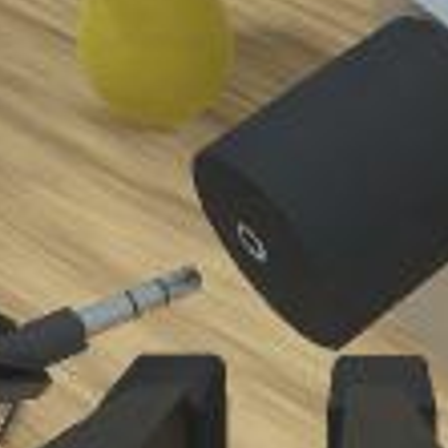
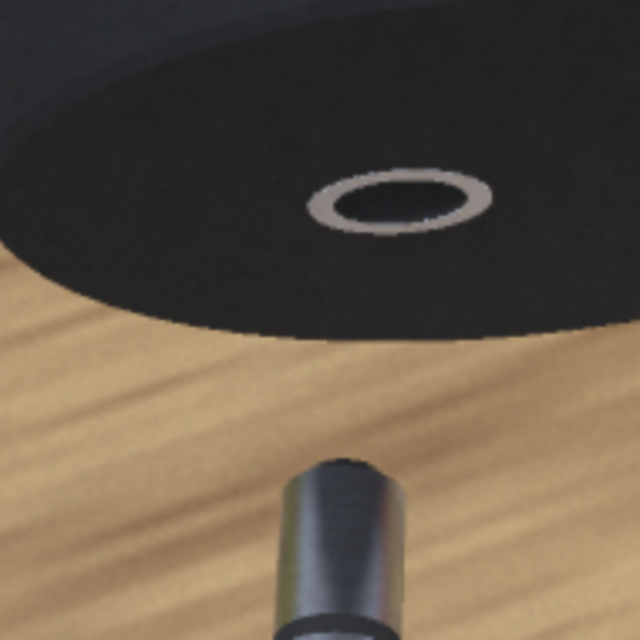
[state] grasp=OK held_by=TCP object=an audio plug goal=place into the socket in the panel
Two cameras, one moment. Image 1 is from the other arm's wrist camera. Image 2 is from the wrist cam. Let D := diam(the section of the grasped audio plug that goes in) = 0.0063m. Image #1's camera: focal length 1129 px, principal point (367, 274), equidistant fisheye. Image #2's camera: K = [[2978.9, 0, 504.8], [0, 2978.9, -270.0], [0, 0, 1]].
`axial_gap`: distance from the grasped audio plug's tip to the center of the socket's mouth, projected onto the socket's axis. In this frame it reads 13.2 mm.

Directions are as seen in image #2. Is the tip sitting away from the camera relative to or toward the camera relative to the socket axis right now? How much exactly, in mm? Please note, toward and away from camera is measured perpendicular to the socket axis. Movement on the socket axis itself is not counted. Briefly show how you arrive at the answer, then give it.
Image #2: tip at (344, 481), socket at (400, 202)
Image #1: tip at (196, 276), socket at (251, 241)
Let g be the gap along the axis, d the offset away from image #2's camera, and s the offset to the right in image #2
s ≈ -3.7 mm
In image #2 it looks 13.8 mm out along the axis: 0.94 g + 0.33 d = 13.8
In image #1 it looks -0.9 mm across the axis (down is positive): 0.51 d + 0.86 s = -0.9
Solving: g = 13.1 mm, d = 4.5 mm
Answer: away, 4.5 mm
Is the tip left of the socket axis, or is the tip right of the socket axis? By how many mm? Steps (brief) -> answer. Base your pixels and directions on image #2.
Tip at (344, 481), socket at (400, 202)
Gap along the axis ≈ 13.2 mm
Pushed straight in, it lands at (332, 233)
Its miss has a component of 70.1 px left
Scale that way ≈ 19.11 px/mm
Offset = 70.1 / 19.11 = 3.7 mm
Answer: left, 3.7 mm
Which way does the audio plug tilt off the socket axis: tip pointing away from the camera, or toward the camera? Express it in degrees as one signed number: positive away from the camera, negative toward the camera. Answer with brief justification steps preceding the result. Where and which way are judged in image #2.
If it were straight, the audio plug would be seen about 76° from end-on
It's seen about 59° from end-on
Its rear end leans 76 - 59 = 17° toward the camera, so its tip points away from the camera
Answer: 17
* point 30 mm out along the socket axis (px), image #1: (141, 323)
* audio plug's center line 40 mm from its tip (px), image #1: (33, 346)
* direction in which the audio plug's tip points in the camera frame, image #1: [0.77, -0.36, 0.53]
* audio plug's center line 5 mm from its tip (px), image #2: (340, 570)
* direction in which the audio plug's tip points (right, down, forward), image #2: [0.00, -0.71, 0.70]
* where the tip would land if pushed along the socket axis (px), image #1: (243, 242)
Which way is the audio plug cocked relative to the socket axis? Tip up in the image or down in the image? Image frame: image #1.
down
